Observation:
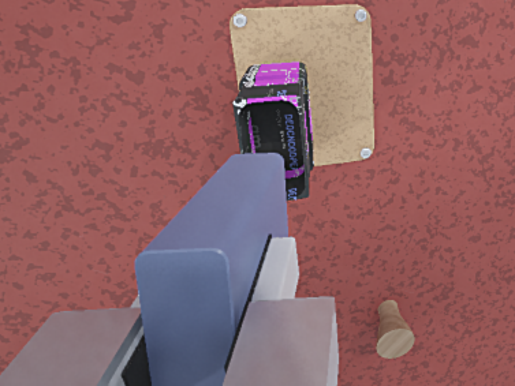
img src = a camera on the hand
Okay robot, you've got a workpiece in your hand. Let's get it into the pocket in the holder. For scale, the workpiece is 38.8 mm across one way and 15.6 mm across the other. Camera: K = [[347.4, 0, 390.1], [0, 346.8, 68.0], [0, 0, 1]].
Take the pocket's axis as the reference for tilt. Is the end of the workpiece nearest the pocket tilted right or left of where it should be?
right
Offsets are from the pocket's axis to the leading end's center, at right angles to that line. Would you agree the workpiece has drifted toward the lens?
Yes
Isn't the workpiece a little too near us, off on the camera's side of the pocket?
Yes
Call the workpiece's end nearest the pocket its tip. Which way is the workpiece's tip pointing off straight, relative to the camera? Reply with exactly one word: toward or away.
away
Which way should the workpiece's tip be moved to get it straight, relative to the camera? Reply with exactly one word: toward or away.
toward
